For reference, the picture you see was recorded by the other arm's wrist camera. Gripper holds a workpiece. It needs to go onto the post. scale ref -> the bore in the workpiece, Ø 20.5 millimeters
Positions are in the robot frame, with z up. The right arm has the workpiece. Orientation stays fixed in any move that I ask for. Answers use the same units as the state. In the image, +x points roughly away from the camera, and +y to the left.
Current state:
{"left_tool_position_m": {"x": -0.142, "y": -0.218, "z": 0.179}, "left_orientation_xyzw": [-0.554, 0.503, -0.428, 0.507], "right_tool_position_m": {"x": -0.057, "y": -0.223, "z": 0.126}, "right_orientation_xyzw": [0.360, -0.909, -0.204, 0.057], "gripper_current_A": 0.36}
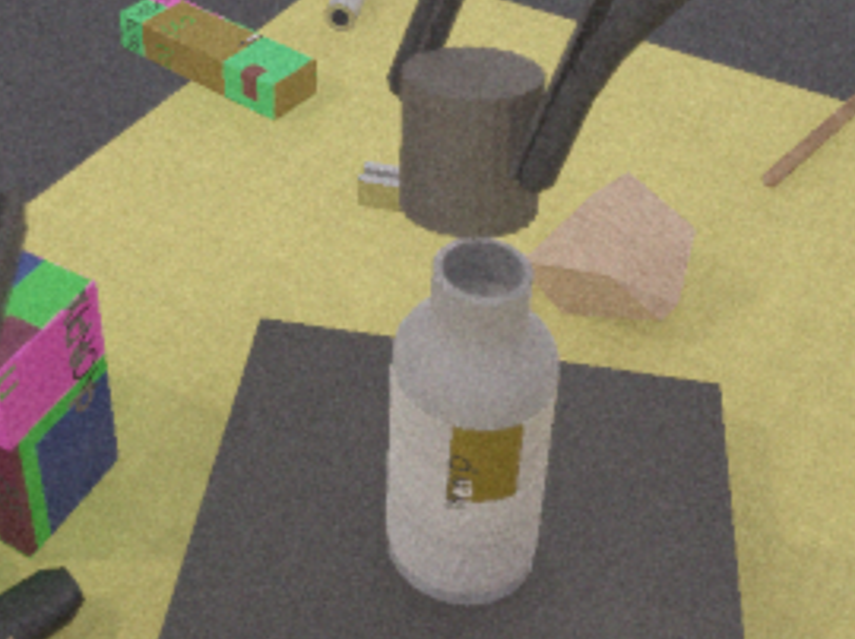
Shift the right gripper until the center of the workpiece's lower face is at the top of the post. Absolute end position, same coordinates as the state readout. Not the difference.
{"x": -0.054, "y": -0.227, "z": 0.108}
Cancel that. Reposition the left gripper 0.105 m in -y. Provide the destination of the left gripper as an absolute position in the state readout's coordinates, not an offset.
{"x": -0.142, "y": -0.323, "z": 0.179}
